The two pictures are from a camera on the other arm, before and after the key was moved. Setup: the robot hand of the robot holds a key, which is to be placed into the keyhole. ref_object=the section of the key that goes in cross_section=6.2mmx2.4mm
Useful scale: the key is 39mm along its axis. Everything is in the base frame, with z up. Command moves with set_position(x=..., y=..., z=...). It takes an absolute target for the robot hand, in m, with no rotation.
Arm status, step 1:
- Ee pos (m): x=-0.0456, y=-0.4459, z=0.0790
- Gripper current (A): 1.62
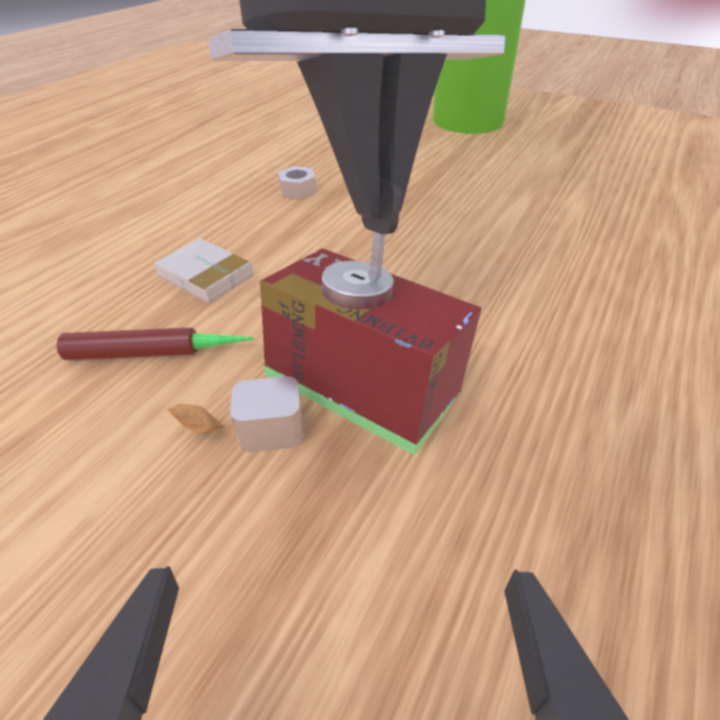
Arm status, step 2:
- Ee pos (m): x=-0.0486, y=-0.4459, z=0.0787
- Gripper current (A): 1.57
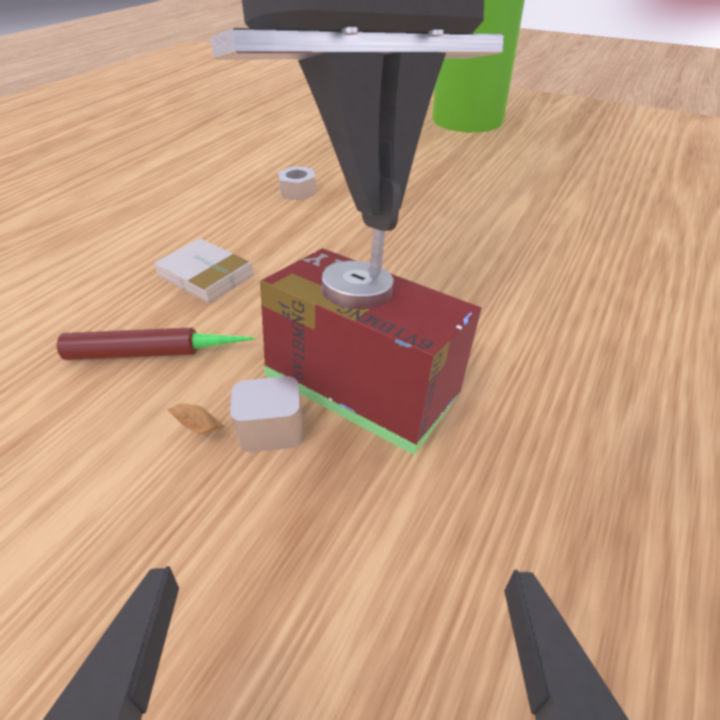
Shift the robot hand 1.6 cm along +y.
set_position(x=-0.0486, y=-0.4299, z=0.0787)
